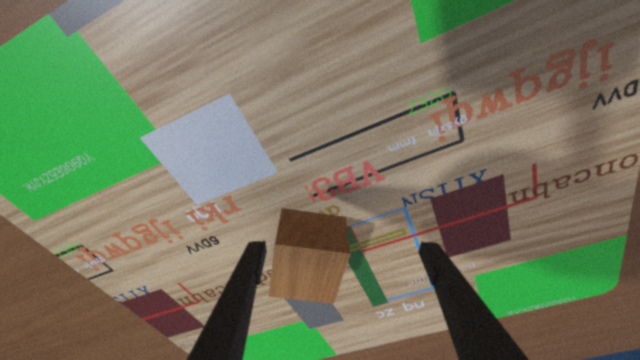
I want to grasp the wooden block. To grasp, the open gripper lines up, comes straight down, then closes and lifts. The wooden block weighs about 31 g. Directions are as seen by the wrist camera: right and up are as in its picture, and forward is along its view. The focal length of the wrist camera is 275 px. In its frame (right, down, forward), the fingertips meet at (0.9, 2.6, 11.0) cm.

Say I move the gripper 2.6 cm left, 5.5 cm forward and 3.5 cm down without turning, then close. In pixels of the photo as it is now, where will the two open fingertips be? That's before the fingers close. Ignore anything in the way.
(241, 282) and (342, 282)

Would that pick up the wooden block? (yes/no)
yes

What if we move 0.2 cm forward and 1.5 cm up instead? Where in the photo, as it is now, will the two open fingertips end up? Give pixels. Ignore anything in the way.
(267, 207) and (417, 208)

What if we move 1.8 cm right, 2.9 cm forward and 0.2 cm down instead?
(313, 235) and (433, 236)

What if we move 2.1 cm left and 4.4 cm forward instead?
(244, 227) and (354, 227)
